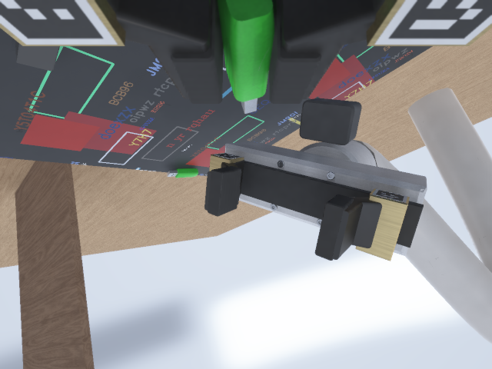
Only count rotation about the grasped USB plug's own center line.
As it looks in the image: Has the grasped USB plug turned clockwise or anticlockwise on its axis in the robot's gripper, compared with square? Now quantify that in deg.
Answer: anticlockwise, 17°
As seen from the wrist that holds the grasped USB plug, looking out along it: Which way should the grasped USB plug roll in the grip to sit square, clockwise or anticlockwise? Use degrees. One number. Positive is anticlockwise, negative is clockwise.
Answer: -17
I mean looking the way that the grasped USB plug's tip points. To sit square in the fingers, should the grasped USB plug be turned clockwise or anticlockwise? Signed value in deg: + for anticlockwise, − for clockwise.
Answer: -17
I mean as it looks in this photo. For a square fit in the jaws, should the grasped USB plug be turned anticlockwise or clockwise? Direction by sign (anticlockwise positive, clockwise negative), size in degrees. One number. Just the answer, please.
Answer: -17
